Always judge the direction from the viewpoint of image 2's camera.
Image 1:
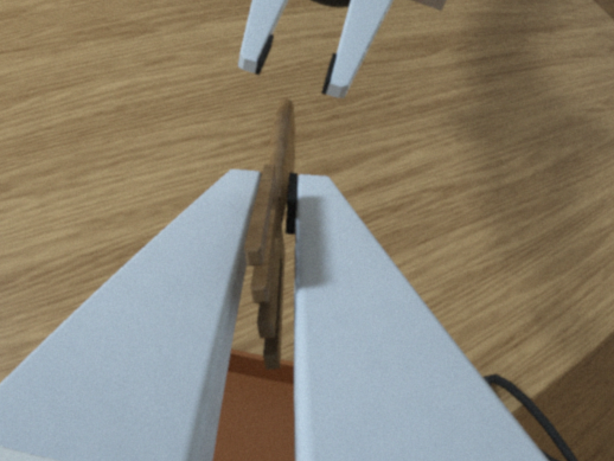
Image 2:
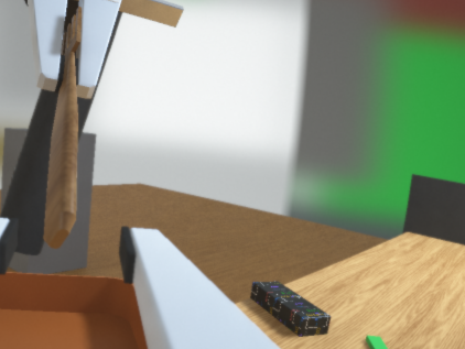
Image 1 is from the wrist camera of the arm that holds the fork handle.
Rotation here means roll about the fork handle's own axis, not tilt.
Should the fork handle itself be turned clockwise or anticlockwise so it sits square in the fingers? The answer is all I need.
anticlockwise
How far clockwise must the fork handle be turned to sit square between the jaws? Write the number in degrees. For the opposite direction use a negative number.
-9.9
